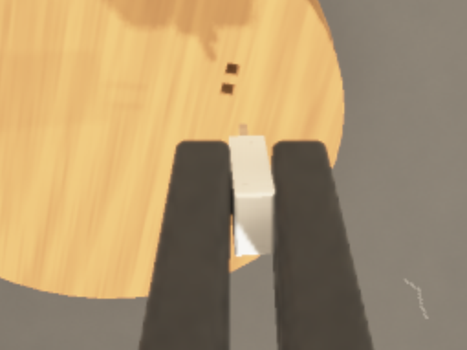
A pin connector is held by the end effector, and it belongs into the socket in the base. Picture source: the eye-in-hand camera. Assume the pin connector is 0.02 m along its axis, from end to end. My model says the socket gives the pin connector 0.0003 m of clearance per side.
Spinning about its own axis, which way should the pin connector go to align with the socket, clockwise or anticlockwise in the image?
It should go clockwise.
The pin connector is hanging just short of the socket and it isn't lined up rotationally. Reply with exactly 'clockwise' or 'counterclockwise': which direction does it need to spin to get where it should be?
clockwise
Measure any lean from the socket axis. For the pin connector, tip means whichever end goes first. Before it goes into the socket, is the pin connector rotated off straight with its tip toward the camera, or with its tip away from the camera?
It's rotated with its tip away from the camera.
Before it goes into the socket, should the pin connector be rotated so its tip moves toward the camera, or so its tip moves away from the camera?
It should be rotated so its tip moves toward the camera.
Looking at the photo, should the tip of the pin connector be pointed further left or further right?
It should be pointed further right.
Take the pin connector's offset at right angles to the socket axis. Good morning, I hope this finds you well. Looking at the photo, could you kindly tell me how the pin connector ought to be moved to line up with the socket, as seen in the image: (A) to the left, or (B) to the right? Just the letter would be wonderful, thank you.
A
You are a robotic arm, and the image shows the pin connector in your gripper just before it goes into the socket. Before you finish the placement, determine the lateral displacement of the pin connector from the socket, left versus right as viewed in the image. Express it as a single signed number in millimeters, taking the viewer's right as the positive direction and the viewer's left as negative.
+1.6 mm
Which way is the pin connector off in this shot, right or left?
It's off to the right.
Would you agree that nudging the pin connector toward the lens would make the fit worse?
No
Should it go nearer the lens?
Yes
